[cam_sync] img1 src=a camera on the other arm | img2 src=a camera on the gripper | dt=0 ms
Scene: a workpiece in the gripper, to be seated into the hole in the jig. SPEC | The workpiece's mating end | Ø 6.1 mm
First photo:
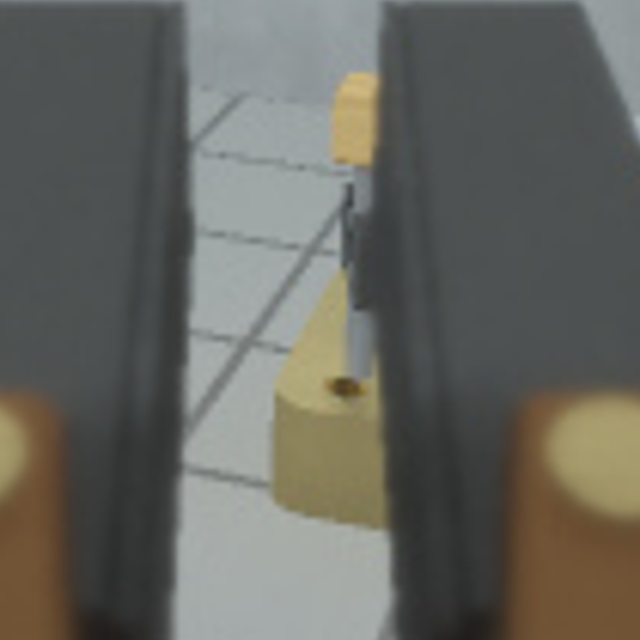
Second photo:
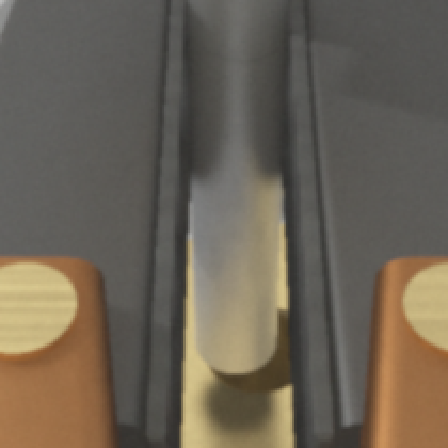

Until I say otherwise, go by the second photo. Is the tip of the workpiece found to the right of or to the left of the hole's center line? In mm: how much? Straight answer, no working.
1.7 mm left

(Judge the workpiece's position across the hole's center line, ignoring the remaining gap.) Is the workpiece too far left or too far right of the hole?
left

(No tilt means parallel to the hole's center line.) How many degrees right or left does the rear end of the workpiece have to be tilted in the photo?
2° left.

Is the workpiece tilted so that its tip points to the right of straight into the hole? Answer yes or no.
no

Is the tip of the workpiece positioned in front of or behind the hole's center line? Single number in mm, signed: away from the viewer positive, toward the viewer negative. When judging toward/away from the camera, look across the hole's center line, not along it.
-2.1
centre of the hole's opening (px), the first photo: [345, 386]
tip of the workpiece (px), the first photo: [359, 372]
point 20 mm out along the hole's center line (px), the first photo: [352, 289]
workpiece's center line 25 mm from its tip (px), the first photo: [366, 246]
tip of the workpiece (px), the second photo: [235, 339]
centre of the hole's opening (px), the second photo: [258, 347]
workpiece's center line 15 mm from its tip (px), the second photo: [236, 199]
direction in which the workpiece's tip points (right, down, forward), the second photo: [0.00, 0.77, 0.64]
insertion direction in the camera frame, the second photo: [0.03, 0.76, 0.65]
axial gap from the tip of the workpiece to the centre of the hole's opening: 3.9 mm
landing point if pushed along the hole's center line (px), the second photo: [237, 371]
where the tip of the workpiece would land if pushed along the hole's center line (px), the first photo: [358, 391]
